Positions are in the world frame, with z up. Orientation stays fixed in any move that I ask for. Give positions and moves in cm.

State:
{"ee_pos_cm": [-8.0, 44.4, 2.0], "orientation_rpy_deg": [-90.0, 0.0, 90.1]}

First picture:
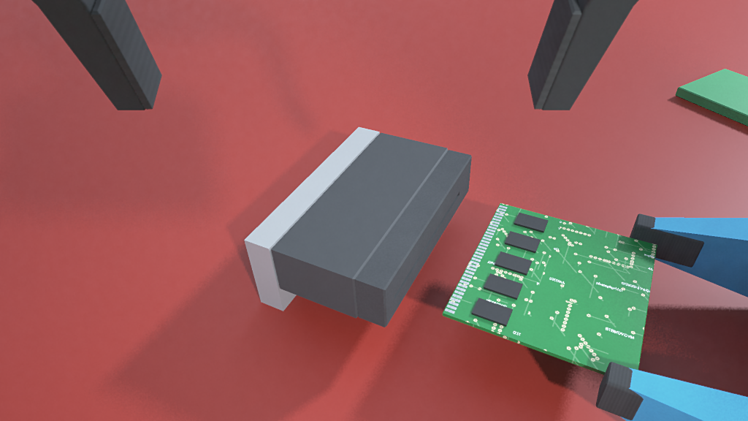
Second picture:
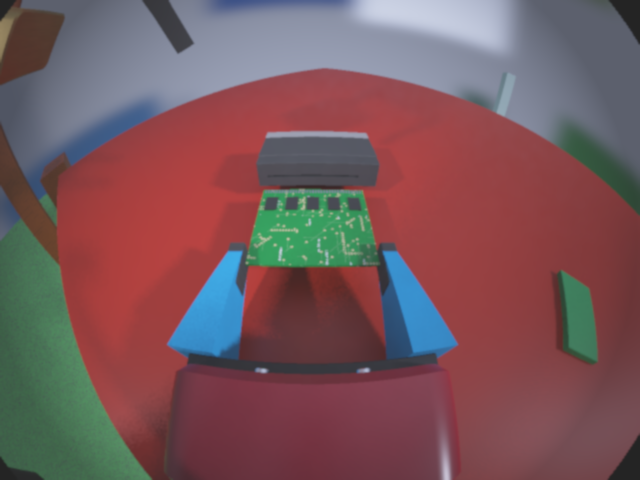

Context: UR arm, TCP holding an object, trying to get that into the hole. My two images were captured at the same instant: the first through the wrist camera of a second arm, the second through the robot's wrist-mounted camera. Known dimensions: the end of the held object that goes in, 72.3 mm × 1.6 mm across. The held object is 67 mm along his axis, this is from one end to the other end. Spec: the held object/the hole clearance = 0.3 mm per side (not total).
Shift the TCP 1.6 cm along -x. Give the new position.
[-9.6, 44.4, 2.0]
